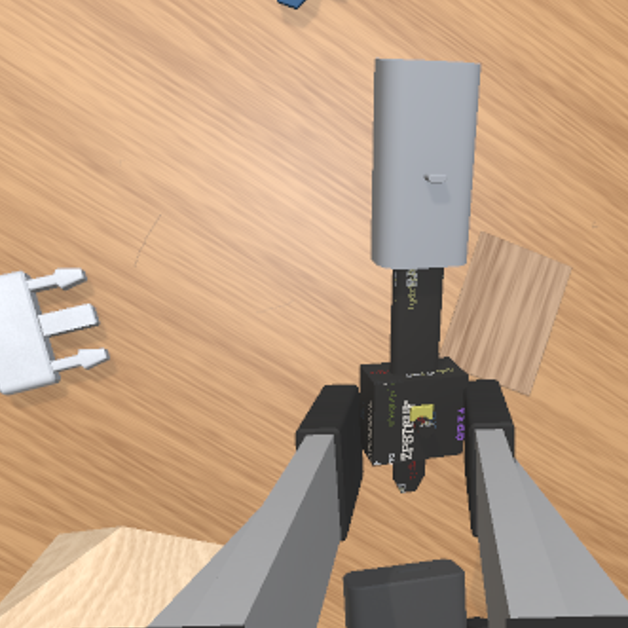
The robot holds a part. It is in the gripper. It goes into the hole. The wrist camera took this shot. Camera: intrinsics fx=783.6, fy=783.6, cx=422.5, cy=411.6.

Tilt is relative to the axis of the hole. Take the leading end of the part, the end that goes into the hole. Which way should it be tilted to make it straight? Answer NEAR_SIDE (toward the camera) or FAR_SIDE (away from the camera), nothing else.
NEAR_SIDE
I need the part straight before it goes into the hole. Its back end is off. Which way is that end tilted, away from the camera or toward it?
Toward the camera.
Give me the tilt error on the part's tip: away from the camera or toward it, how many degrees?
Away from the camera, 18°
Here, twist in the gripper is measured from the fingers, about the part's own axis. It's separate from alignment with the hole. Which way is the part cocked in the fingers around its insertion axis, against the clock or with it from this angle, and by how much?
Against the clock, 21°
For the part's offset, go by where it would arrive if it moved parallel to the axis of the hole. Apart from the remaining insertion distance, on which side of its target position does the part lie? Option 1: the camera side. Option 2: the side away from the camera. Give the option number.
1
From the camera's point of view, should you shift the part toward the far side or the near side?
The far side
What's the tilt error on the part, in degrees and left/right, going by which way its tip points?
5° left
